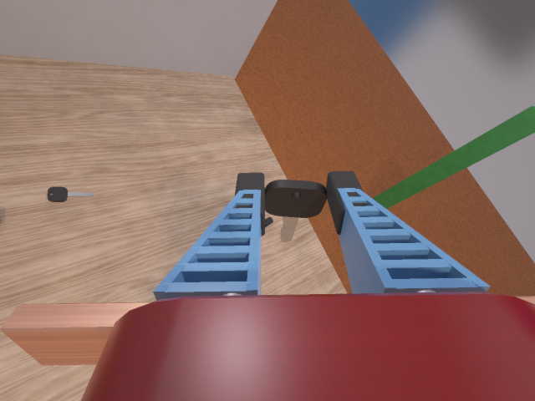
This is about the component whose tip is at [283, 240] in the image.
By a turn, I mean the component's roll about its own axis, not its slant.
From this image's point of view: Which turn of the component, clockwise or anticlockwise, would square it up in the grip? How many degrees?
anticlockwise, 4°
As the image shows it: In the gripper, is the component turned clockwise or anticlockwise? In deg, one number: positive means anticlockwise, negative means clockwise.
-4
